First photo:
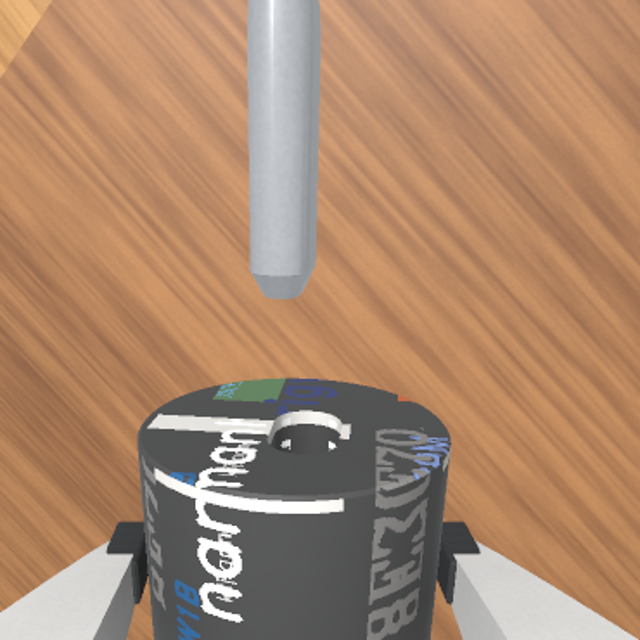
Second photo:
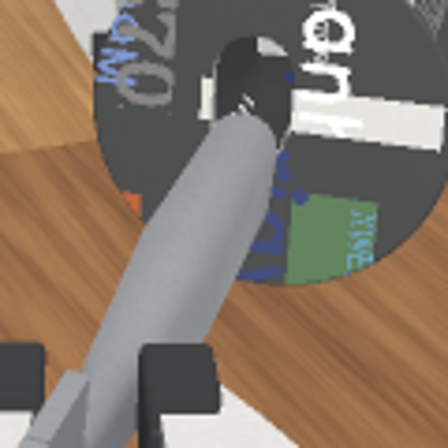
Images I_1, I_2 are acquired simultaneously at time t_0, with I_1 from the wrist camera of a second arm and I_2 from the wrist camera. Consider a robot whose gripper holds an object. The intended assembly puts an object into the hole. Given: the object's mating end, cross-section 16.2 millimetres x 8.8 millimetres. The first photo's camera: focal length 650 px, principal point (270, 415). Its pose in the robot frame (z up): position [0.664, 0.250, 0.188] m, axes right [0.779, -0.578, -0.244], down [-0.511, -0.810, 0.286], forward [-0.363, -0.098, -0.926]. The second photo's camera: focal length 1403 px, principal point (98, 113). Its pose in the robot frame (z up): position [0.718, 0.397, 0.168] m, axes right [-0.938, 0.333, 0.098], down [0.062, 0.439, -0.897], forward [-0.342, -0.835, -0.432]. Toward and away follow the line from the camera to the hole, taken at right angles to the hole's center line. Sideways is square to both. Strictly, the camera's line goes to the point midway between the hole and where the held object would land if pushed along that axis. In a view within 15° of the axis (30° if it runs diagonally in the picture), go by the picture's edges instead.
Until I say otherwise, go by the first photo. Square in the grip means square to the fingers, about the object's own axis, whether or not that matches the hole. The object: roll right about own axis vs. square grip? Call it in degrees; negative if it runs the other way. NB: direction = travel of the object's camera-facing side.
-4.0

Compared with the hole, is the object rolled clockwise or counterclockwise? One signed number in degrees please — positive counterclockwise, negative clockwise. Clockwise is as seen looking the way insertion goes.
-4.0

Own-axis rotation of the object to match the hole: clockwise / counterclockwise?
counterclockwise
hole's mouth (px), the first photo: (305, 431)
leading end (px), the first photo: (284, 293)
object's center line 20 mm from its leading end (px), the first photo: (284, 157)
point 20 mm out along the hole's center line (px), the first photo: (307, 314)
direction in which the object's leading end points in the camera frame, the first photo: [0.00, 0.93, 0.36]
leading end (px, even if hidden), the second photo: (244, 161)
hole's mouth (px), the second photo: (252, 100)
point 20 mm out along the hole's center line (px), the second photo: (221, 147)
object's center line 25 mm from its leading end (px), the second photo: (199, 240)
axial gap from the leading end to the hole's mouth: 23 mm
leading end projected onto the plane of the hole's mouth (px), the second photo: (277, 104)
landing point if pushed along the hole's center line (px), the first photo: (283, 429)
